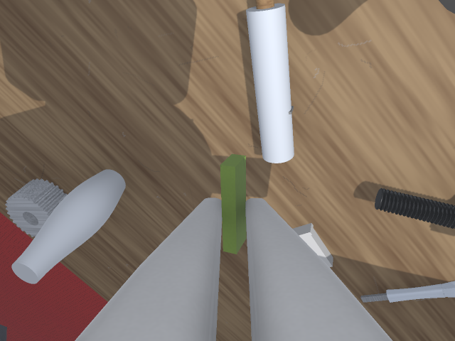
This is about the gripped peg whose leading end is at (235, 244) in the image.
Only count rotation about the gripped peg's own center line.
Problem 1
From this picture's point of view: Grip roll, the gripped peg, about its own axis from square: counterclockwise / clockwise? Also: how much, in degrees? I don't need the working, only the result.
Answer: 21.2° clockwise
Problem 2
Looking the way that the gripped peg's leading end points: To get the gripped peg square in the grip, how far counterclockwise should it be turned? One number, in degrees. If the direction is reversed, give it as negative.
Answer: 21.2
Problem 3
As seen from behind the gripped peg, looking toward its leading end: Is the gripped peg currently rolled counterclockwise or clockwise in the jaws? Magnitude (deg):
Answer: 21.2° clockwise
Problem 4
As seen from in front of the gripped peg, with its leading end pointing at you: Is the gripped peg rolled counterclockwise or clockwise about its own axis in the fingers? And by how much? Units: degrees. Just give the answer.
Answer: 21.2° counterclockwise
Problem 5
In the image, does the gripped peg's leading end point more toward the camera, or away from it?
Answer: Away
